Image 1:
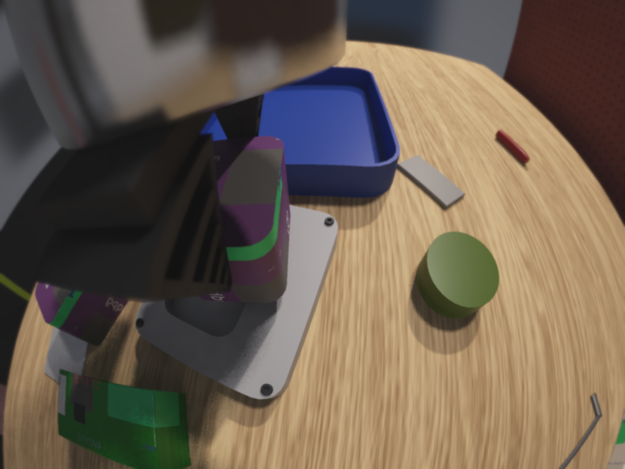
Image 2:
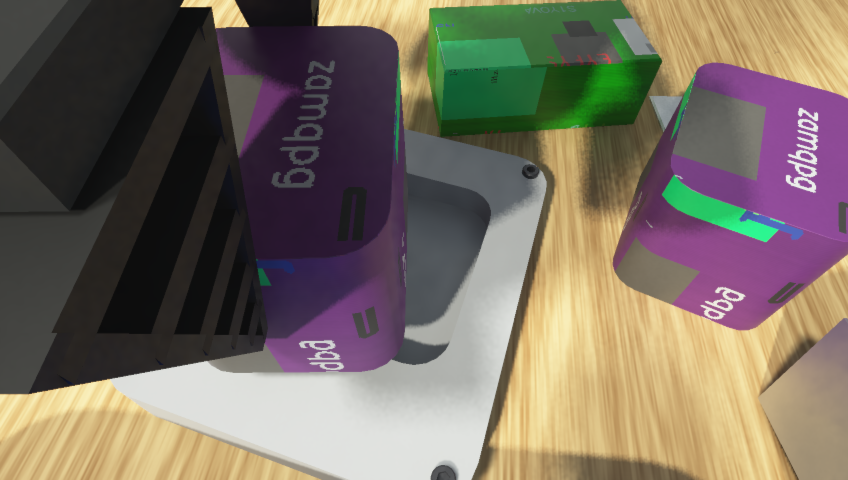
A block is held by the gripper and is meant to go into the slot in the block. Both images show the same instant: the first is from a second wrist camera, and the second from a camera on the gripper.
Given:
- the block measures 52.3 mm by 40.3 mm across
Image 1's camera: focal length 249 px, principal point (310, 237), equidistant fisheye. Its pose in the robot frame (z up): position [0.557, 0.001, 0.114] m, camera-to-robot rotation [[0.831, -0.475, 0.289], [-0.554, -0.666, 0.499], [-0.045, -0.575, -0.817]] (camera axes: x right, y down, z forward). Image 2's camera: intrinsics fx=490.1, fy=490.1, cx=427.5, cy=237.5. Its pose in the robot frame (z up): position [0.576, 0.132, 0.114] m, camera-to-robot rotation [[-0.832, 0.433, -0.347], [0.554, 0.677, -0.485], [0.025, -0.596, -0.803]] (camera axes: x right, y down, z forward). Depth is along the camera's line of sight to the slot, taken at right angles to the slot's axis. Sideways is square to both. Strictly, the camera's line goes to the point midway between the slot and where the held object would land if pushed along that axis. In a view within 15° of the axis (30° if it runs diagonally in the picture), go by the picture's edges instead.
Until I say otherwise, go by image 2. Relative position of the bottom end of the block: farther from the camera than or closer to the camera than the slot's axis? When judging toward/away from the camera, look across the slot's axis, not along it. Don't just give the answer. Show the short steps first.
Image 2: lower end at (315, 257), slot at (392, 251)
Image 1: lower end at (244, 246), slot at (215, 275)
Let g be the gap along the axis, d the offset away from image 2's camera, and s the offset to the right in image 2
s ≈ -17.9 mm
In image 2 it looks -0.3 mm out along the axis: 0.57 g + 0.81 d + 0.1 s = -0.3
In image 1 it looks 1.8 mm out along the axis: 0.58 g - 0.69 d + 0.44 s = 1.8
Solving: g = 10.3 mm, d = -5.4 mm
So: Closer
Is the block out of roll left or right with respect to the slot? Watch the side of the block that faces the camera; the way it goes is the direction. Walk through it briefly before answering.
Across its lower end, its midline runs from (224, 258) to (406, 256)
Matched to the slot, that would run from (235, 235) to (401, 281)
So it's rolled about 19° right
So: Right
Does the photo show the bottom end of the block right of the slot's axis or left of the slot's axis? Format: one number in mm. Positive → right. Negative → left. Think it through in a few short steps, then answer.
Lower end at (315, 257), slot at (392, 251)
Gap along the axis ≈ 10.4 mm
Pushed straight in, it lands at (322, 282)
Its miss has a component of 74.1 px left
Scale that way ≈ 4.15 px/mm
Offset = 74.1 / 4.15 = 17.9 mm
So: -17.9
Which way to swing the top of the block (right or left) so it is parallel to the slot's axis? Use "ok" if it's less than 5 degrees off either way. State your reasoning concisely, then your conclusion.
Lower end at (315, 257)
30 mm back along its center line: (281, 160)
If it were straight, that would be at (287, 159)
The difference has a component of 6.6 px left
At about 6.0 px/mm, that's 6.6 / 6.0 = 1.1 mm
Its top leans asin(1.1 / 30) = 2° that way, so its lower end points right
So: ok
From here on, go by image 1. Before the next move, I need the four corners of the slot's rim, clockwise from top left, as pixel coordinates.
(208, 223), (275, 241), (228, 342), (159, 308)
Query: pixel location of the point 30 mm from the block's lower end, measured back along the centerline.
(225, 199)
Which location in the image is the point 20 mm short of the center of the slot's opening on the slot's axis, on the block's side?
(198, 253)
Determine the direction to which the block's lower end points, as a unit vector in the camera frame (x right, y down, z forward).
[0.01, 0.59, 0.81]
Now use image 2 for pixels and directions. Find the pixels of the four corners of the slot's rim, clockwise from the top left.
(358, 160), (497, 196), (439, 375), (264, 318)
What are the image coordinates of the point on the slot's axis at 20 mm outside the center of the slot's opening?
(389, 198)
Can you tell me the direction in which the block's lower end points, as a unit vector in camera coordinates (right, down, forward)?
[0.01, 0.59, 0.81]
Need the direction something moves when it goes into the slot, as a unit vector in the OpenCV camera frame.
[-0.03, 0.60, 0.80]
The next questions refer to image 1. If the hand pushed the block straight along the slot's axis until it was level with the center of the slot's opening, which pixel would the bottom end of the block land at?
(249, 258)
